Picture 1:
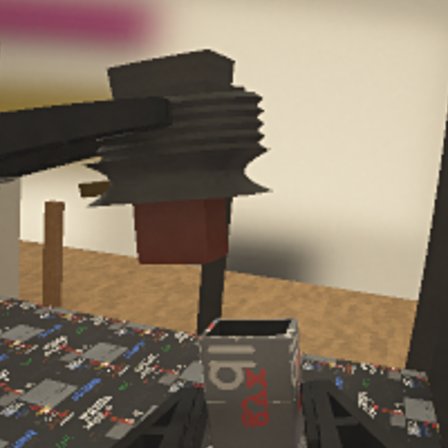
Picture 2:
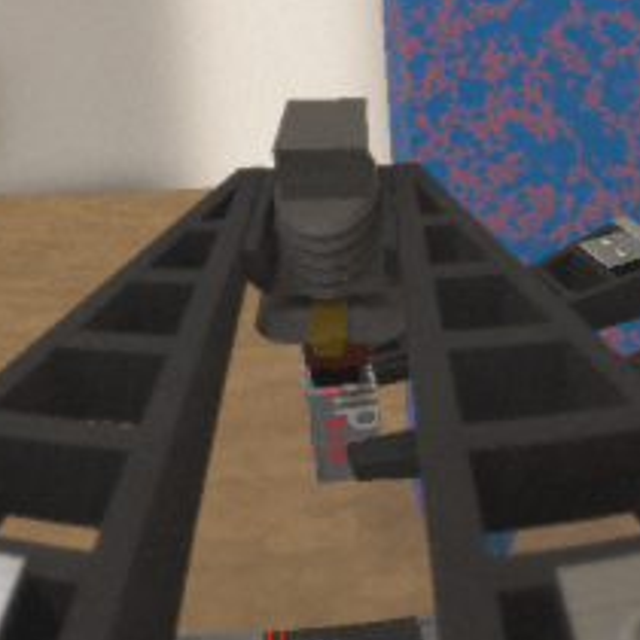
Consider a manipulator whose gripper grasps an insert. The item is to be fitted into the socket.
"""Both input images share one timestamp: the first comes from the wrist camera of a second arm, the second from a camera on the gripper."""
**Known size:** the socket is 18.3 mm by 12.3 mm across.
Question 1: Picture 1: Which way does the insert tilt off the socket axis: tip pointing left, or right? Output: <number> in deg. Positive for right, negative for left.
0

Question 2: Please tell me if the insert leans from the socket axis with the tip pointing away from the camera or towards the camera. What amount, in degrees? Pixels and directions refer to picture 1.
0 deg

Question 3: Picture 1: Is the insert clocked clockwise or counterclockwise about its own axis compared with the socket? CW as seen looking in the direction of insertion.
Clockwise

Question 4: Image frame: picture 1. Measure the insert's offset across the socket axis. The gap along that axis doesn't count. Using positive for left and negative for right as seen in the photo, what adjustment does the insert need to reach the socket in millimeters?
-13.9 mm

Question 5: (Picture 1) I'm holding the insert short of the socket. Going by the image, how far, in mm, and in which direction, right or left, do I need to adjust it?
13.9 mm, right

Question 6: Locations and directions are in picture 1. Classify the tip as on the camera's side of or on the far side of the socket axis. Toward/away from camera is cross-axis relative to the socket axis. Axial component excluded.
Far side

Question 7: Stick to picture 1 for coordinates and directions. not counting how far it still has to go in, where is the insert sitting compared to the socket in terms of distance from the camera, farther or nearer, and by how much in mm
farther, 4.3 mm

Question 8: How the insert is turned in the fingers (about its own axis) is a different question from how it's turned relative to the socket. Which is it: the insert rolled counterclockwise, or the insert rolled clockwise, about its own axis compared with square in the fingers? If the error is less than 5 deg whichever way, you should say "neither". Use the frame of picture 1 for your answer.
neither
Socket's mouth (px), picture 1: x=249, y=327
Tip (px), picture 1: x=184, y=259
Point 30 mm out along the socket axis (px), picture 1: x=240, y=198
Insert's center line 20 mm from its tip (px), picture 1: x=177, y=173
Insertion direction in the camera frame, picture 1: [0.05, 0.97, 0.23]
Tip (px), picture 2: x=338, y=340
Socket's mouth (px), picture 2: x=336, y=360
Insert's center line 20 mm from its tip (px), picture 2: x=332, y=253
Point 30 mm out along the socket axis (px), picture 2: x=327, y=246
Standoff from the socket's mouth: 16.6 mm
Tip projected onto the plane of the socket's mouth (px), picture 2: x=343, y=402
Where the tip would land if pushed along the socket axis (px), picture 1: x=190, y=327

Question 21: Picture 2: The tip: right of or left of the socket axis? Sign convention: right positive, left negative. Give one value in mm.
+0.8
